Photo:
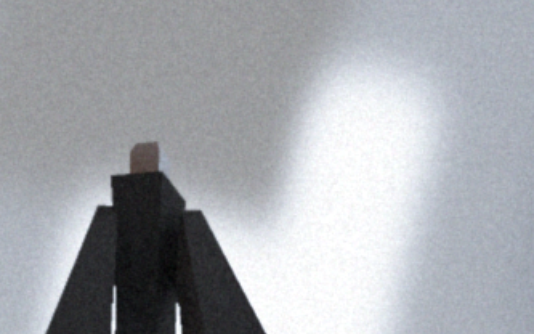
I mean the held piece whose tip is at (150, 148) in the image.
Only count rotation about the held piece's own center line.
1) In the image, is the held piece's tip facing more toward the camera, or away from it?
Away

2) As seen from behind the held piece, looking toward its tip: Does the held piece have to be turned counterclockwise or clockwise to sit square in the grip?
Clockwise
